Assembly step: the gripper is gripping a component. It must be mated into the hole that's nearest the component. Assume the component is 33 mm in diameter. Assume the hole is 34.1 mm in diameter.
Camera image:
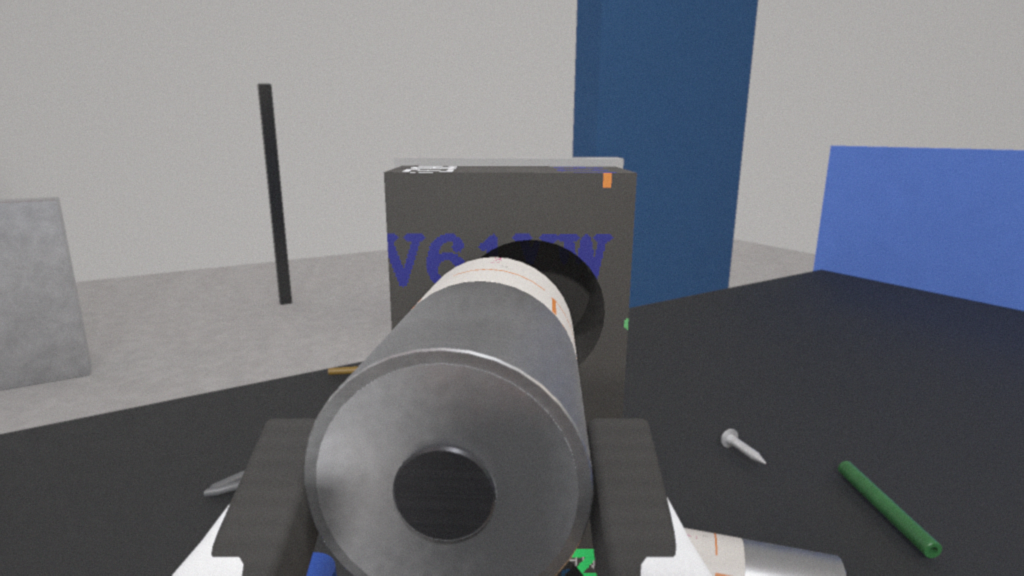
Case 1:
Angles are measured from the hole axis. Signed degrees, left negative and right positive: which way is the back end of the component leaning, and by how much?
-4.6°
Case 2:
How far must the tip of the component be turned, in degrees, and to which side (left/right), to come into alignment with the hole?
4.6 degrees, left
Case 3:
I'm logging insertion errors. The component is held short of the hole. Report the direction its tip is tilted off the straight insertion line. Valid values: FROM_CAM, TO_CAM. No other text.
FROM_CAM
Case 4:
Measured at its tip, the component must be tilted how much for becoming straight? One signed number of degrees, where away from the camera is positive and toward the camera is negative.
-3.0°
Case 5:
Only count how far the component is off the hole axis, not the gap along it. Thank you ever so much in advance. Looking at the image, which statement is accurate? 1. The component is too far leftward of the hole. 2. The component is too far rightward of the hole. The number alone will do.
1
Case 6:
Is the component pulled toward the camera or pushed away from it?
pushed
